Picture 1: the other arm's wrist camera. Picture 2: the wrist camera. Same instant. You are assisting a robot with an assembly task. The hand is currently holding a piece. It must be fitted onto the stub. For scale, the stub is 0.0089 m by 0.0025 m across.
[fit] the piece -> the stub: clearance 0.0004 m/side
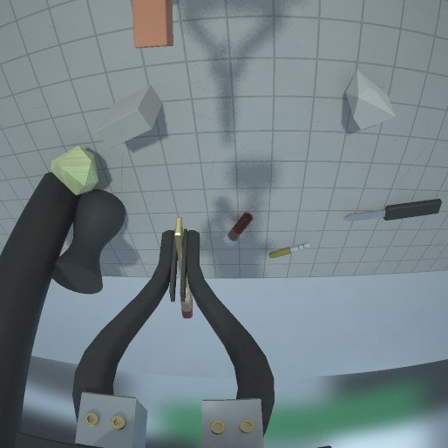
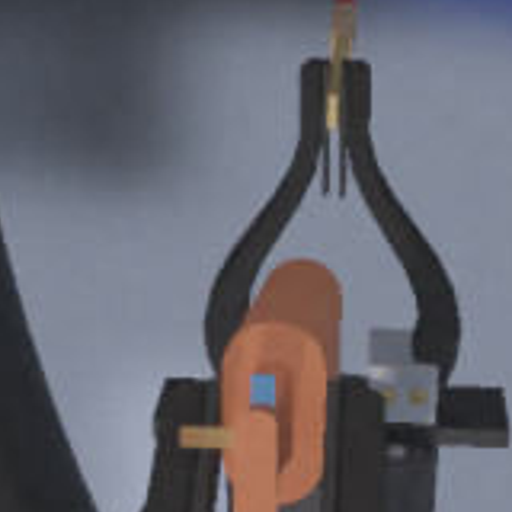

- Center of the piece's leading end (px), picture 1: (155, 47)
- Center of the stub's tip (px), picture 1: (178, 225)
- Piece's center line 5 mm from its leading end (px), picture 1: (154, 25)
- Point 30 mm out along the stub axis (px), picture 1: (172, 165)
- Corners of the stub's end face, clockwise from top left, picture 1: (176, 217), (181, 217), (180, 233), (175, 233)
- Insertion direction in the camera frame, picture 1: [0.00, 0.62, 0.79]
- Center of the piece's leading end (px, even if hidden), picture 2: (309, 306)
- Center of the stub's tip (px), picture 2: (332, 112)
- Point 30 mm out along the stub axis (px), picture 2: (325, 166)
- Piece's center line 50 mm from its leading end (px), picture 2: (280, 393)
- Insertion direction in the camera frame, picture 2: [0.02, -0.58, 0.82]
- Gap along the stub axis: 72 mm
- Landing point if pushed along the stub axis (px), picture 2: (329, 142)
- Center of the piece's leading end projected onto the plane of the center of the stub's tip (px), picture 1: (175, 240)
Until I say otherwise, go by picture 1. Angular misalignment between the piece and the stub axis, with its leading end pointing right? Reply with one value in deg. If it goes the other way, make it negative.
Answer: -2
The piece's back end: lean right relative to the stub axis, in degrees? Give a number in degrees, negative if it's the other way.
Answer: 2
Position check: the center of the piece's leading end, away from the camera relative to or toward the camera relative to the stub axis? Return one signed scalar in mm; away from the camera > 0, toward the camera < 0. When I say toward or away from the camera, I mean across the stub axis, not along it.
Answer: -7
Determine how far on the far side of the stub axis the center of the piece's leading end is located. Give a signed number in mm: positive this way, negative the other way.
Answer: -7
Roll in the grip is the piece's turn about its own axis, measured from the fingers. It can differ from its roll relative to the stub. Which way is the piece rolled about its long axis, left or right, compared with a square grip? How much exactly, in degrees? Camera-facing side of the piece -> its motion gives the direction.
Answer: 0°
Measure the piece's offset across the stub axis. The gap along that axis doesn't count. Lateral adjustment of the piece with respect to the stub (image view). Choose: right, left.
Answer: Right
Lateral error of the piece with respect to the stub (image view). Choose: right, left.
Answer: Left
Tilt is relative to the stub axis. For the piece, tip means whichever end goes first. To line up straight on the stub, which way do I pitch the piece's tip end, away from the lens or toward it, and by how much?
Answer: Away from the lens, 18°
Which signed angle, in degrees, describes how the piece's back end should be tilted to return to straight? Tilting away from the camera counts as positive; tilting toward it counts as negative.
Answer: -18°
